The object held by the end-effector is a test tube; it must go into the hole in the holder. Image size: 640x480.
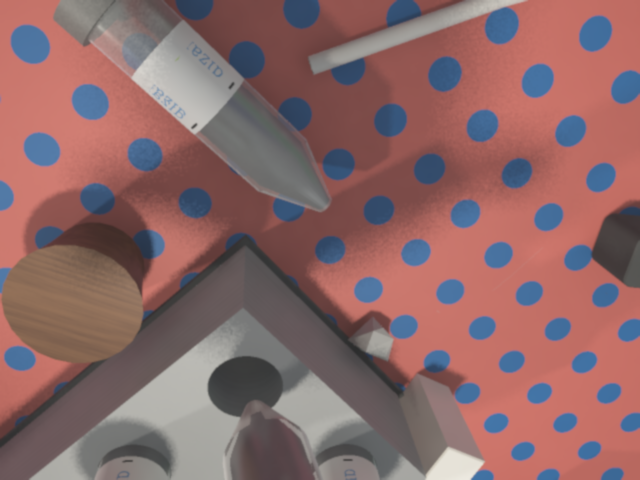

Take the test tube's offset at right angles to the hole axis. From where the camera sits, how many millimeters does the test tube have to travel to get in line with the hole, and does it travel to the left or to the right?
3.2 mm, to the left
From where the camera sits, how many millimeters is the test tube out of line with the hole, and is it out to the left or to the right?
3.2 mm, to the right
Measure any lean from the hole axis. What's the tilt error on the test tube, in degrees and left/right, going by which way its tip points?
9° left
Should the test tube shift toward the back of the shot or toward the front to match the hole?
Toward the back
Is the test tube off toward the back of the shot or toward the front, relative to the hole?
Toward the front
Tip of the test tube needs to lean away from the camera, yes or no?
No
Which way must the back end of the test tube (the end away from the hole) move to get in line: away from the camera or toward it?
Away from the camera
